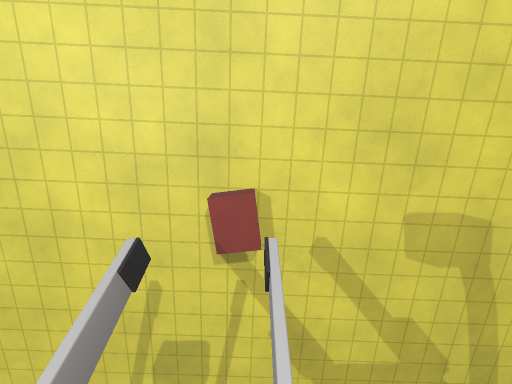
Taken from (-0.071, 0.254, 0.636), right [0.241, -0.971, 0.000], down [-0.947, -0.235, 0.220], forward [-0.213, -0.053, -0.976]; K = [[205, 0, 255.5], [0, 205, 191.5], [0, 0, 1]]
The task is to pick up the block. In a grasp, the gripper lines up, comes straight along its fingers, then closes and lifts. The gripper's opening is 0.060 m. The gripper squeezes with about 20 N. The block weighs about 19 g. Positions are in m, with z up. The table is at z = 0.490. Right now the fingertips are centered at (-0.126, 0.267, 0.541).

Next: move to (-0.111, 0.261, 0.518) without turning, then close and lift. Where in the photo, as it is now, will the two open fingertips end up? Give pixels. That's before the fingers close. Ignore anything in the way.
(178, 209) and (278, 208)

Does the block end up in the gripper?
No.

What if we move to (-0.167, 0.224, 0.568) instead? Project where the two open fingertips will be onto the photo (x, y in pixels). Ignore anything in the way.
(200, 383) and (338, 382)

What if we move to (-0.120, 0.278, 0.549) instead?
(114, 238) and (244, 237)

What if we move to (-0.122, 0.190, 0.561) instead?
(301, 301) and (440, 301)
